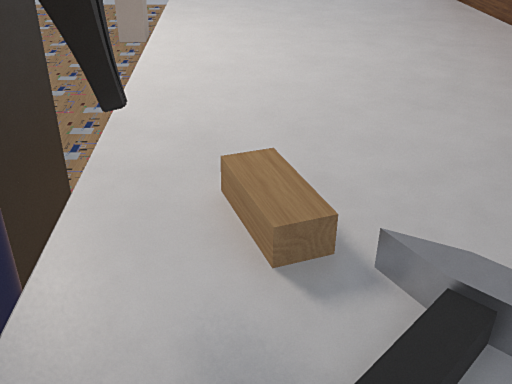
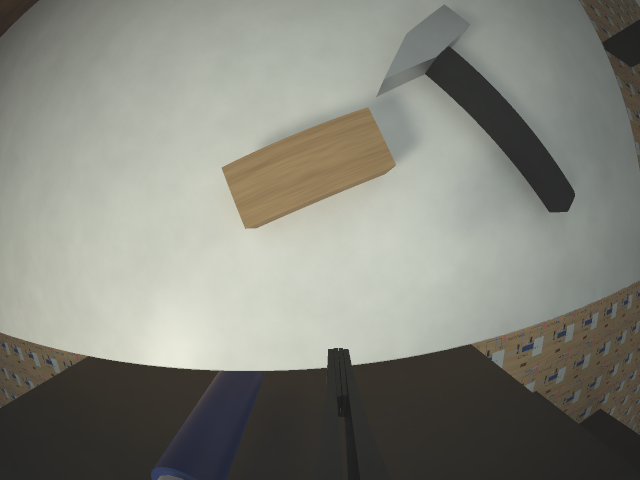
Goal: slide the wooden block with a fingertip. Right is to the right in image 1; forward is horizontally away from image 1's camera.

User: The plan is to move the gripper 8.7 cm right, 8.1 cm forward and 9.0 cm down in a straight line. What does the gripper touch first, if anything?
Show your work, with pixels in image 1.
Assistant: Path of the gripper's tip: [115, 108] to [251, 174]
Height above the table: 9.2 cm to 0.2 cm
After 10.1 cm, a finger hits the wooden block at [220, 156].
Answer: The wooden block
